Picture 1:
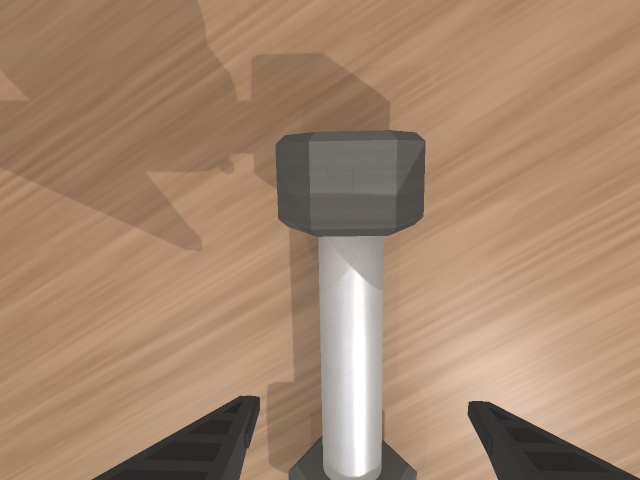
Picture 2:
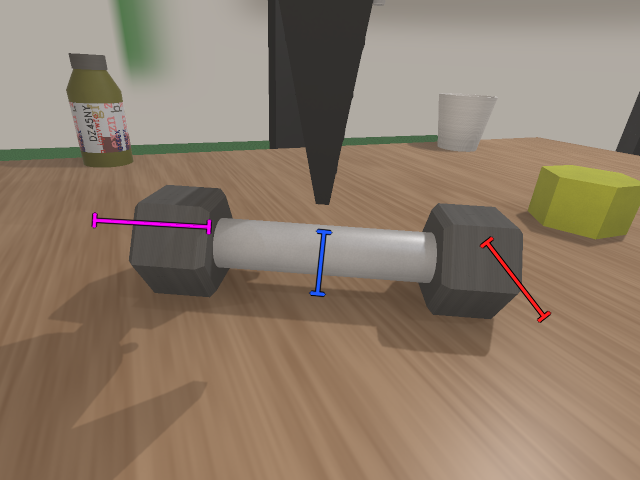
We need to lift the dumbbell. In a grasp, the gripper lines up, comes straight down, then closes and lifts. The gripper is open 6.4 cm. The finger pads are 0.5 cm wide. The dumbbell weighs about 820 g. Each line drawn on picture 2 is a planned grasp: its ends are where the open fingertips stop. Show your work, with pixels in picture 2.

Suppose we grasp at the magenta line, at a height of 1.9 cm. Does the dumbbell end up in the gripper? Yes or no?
Open fingertips: (94, 220) and (209, 227)
Way in: a finger hits the dumbbell at (208, 213).
Answer: No
